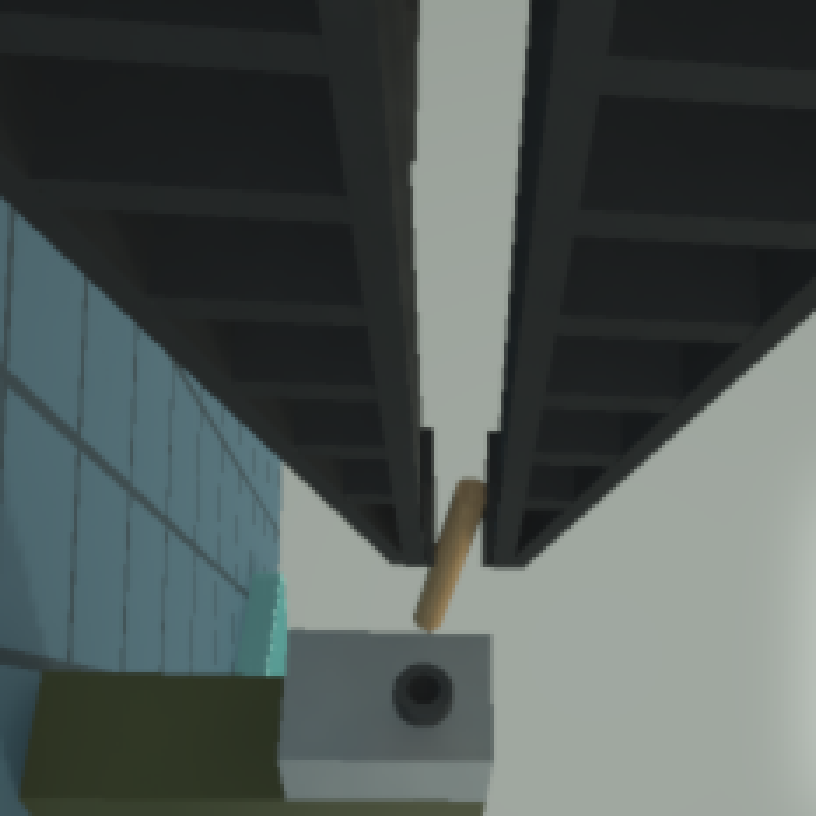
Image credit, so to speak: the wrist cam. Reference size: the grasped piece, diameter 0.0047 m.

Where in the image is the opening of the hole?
[423, 689]

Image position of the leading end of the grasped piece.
[427, 618]

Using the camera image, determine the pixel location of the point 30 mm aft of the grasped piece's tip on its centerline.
[463, 517]

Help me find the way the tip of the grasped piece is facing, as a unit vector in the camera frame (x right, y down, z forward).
[-0.28, 0.44, 0.85]

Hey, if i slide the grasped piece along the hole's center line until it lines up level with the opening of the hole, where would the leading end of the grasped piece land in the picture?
[423, 687]

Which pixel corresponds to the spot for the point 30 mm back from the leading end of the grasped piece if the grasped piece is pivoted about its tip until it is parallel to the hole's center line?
[434, 509]

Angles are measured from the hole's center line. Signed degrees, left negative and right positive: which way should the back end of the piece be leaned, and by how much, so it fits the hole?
-7.7°

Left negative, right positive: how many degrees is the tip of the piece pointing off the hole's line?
-7.7°

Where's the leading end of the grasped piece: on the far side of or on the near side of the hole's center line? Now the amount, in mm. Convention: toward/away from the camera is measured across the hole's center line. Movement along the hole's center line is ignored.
far side, 0.3 mm

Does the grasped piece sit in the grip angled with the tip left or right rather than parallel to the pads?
left
